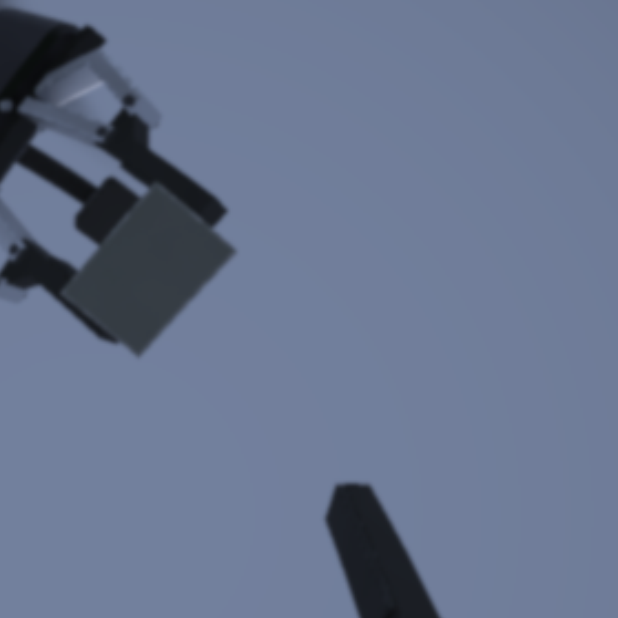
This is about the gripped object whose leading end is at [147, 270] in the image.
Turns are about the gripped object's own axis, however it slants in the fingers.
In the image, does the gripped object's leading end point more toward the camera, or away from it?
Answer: Toward

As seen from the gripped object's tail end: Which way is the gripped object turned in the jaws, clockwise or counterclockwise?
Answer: Counterclockwise
